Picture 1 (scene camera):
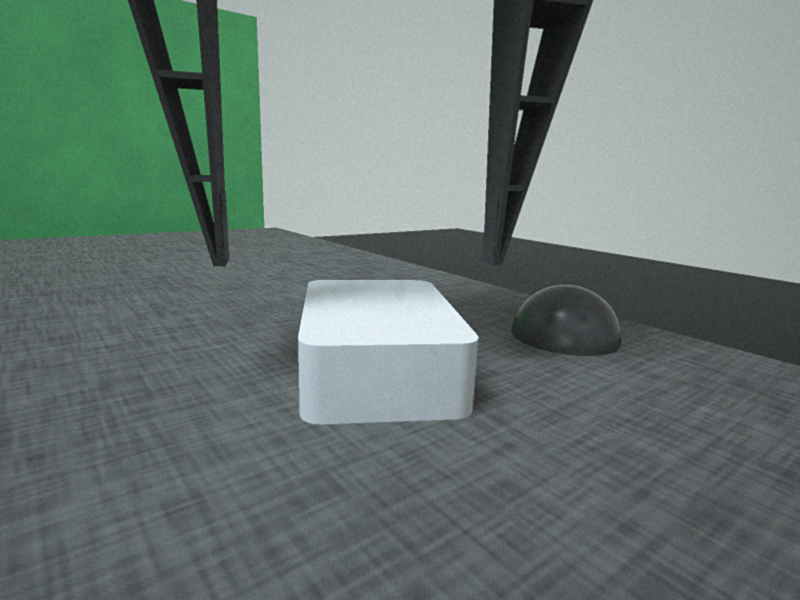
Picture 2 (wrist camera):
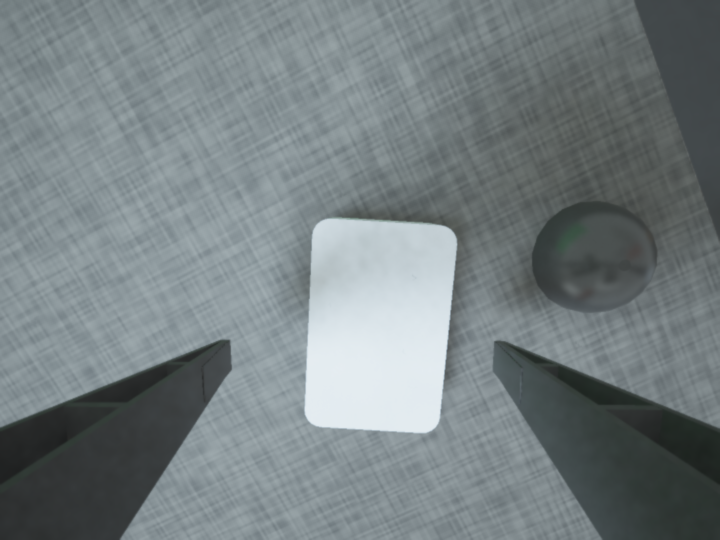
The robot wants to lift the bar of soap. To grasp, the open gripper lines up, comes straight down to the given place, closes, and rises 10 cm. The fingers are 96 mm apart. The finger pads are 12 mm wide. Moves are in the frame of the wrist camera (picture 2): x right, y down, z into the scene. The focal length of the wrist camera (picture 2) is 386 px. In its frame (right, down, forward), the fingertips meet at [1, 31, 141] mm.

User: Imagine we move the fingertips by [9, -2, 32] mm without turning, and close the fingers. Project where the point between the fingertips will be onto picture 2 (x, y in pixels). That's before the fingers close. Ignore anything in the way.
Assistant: [380, 335]

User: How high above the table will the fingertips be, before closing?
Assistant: 11 mm

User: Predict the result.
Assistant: It's held firmly, and lifts cleanly.

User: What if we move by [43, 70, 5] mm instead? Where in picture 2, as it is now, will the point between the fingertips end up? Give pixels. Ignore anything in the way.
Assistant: [473, 535]

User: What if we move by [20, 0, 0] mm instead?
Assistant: [416, 355]

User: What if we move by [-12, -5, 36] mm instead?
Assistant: [336, 326]

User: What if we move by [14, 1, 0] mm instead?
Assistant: [399, 357]

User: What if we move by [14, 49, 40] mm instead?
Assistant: [390, 441]
